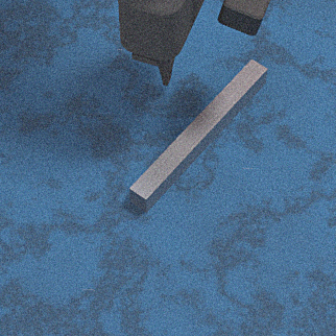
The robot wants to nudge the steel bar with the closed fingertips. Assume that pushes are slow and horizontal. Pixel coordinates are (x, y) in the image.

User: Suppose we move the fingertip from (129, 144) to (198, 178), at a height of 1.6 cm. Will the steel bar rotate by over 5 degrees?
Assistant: Yes
